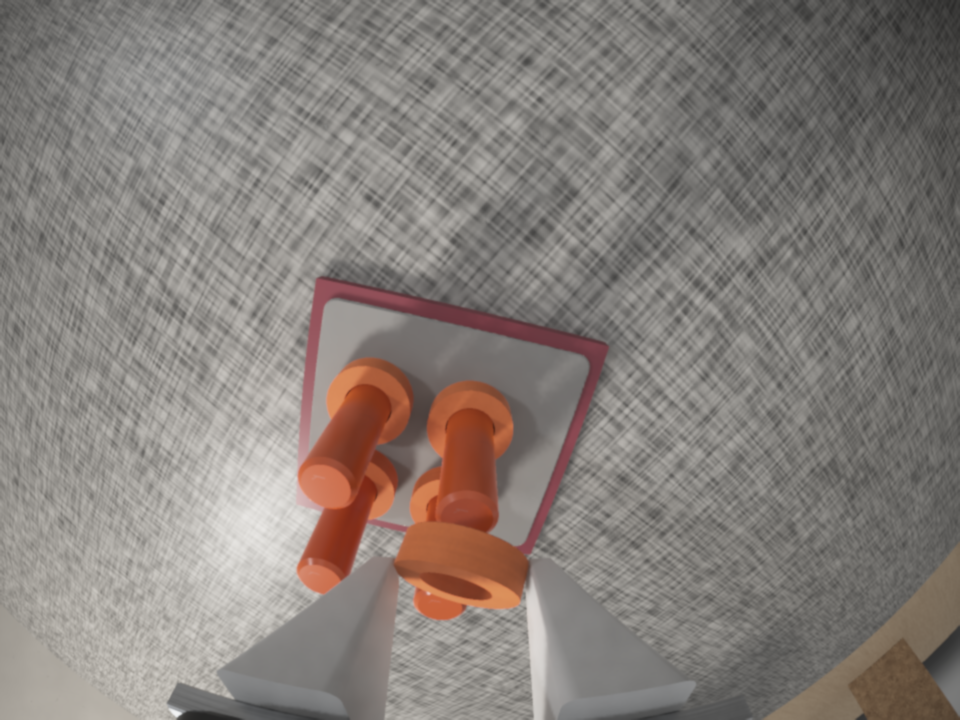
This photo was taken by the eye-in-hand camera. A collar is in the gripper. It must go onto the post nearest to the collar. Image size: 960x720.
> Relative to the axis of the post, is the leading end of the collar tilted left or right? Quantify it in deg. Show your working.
Leading end at (466, 550)
10 mm back along its center line: (454, 589)
If it were straight, that would be at (466, 581)
The difference has a component of 11.1 px left
At about 4.53 px/mm, that's 11.1 / 4.53 = 2.5 mm
Its back end leans asin(2.5 / 10) = 14° that way, so its leading end points right
Answer: Right, 14 deg
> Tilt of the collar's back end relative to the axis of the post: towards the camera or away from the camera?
Away
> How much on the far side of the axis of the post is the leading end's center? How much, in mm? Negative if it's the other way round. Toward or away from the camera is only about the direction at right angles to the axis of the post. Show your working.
Leading end at (466, 550), post at (466, 519)
Gap along the axis ≈ 9.4 mm
Pushed straight on, it lands at (467, 525)
Its miss has a component of 6.3 px away from the camera
Scale that way ≈ 3.01 px/mm
Offset = 6.3 / 3.01 = 2.1 mm
Answer: 2.1
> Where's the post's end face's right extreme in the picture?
(493, 520)
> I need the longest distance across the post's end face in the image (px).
53 px
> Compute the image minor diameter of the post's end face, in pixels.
40 px
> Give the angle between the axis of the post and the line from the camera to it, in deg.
39 deg
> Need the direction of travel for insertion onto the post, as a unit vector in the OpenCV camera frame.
[0.00, -0.31, 0.95]
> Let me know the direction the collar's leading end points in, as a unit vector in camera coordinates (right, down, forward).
[0.26, -0.67, 0.69]
